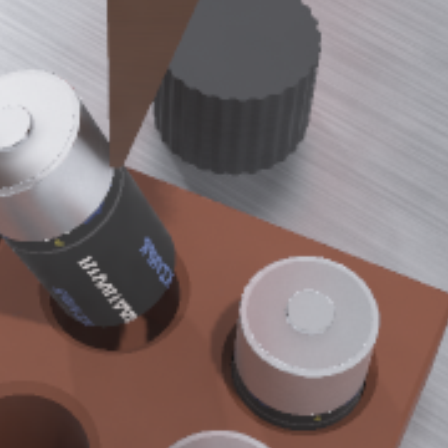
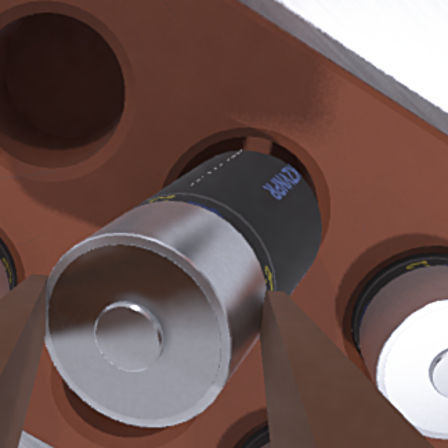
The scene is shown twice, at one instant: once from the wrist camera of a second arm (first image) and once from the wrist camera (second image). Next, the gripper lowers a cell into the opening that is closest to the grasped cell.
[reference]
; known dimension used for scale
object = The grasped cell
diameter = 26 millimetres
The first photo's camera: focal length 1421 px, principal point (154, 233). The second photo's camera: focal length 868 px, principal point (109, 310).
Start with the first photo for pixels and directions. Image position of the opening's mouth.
(114, 288)

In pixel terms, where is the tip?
(114, 268)

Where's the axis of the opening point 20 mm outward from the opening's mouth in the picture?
(113, 233)

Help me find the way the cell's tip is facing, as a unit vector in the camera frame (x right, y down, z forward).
[0.33, 0.49, 0.80]

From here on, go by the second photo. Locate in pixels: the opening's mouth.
(243, 213)

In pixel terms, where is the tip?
(246, 225)

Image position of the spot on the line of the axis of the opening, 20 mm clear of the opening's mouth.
(251, 248)

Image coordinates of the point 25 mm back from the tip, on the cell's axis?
(198, 271)

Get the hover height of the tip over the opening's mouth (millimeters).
7.3

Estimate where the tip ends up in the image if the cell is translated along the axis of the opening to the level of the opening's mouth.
(244, 213)

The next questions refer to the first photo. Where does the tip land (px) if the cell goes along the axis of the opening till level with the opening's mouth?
(115, 288)

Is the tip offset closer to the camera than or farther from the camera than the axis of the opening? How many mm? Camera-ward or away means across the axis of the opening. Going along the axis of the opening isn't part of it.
0.0 mm

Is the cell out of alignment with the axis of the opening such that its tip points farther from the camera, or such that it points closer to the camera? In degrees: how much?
2° farther

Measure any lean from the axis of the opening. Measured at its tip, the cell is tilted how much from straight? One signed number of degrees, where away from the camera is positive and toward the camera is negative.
+2°

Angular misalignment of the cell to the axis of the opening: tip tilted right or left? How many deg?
20° right

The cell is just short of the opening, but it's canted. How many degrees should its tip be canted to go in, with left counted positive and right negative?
+20°

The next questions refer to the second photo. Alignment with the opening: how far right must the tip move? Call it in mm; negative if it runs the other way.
-0.1
